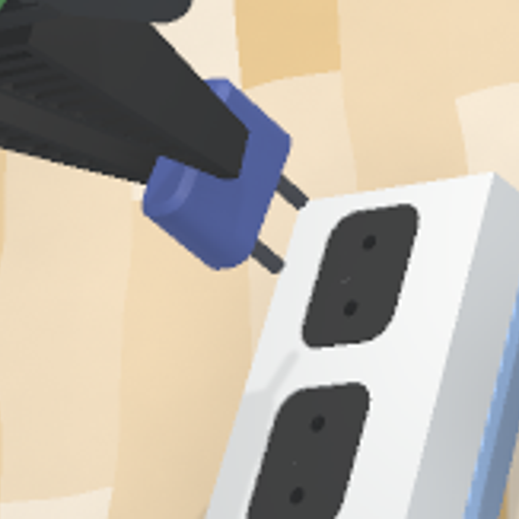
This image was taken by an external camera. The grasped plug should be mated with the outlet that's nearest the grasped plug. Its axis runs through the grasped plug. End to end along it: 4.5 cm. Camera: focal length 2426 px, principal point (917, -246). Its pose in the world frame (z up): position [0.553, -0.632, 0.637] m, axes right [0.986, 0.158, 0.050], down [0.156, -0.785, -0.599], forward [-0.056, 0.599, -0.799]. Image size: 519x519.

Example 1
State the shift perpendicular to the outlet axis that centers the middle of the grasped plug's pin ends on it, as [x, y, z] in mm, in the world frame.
[0.9, 1.4, 0.6]
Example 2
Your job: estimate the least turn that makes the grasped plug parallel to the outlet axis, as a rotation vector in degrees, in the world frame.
[3, -2, 2]
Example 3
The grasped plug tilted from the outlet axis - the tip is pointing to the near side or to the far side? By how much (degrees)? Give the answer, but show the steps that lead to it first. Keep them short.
Tip at (290, 235)
20 mm back along its center line: (243, 194)
If it were straight, that would be at (239, 199)
The difference has a component of 0.0 px to the near side
At about 2.42 px/mm, that's 0.0 / 2.42 = 0.0 mm
Its rear end leans asin(0.0 / 20) = 0° that way
Answer: 0°
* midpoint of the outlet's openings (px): (360, 275)
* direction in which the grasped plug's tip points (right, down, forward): [0.43, 0.64, 0.64]
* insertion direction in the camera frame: [0.47, 0.58, 0.67]
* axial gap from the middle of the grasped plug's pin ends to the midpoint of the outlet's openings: 26.7 mm
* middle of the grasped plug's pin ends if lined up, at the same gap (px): (295, 229)
